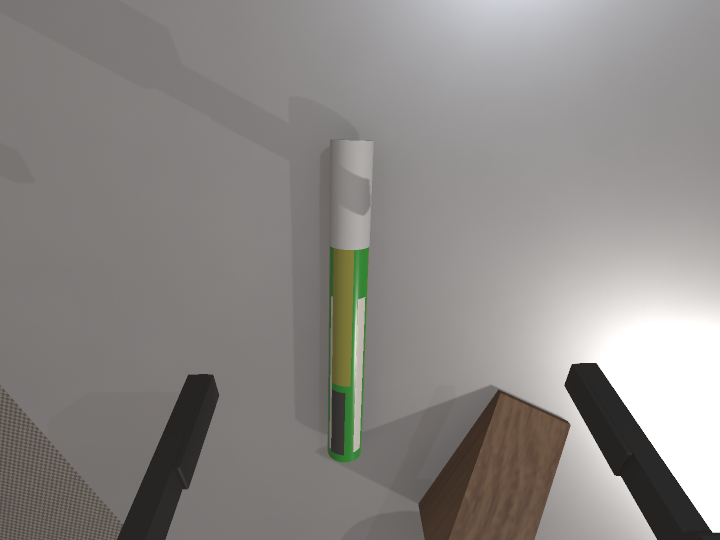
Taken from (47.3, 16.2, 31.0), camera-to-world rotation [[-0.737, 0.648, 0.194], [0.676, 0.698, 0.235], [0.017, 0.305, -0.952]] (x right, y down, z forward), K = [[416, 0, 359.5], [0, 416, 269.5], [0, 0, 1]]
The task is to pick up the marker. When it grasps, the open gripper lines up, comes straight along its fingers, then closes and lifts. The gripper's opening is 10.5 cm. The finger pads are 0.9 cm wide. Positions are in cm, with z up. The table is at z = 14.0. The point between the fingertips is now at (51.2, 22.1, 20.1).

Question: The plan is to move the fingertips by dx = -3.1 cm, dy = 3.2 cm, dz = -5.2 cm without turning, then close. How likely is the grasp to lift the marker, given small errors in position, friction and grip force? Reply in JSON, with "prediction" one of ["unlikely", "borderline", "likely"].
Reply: {"prediction": "unlikely"}

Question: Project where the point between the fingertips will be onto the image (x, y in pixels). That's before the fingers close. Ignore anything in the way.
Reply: (486, 315)

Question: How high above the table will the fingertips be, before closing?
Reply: 0.9 cm

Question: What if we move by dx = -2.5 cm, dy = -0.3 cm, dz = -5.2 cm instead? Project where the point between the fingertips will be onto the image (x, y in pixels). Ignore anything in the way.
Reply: (424, 266)

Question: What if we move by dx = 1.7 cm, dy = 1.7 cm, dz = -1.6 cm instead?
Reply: (384, 413)

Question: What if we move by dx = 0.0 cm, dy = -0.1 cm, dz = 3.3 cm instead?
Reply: (402, 458)

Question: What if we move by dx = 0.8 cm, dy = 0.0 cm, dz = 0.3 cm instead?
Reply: (373, 401)

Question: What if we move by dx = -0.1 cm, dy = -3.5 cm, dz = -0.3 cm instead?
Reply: (314, 293)

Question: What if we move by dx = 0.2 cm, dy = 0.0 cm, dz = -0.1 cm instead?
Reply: (387, 382)

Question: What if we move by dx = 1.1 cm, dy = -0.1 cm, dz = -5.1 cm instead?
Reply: (361, 326)
